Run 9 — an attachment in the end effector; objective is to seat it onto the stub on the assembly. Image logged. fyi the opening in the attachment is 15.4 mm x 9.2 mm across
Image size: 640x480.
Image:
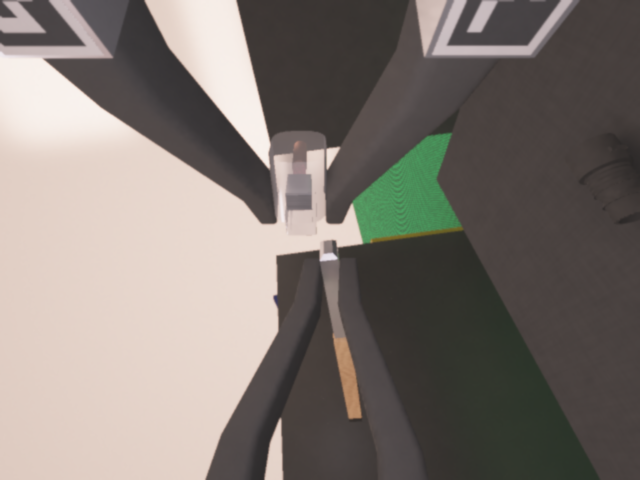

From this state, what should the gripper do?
Tilt the attachment's back end 8° left and 5° farther from the camera, pivoting on its leading end. Shift the attachment 9 mm right and 6 mm closer to the camera. Then push it straight on.
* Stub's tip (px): [327, 246]
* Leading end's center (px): [302, 222]
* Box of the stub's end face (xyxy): [323, 239, 332, 254]
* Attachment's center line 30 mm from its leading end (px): [298, 159]
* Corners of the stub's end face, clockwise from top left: [323, 240], [331, 239], [332, 253], [323, 254]
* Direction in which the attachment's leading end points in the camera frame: [0.00, 0.77, 0.64]
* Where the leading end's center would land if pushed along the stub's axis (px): [306, 243]
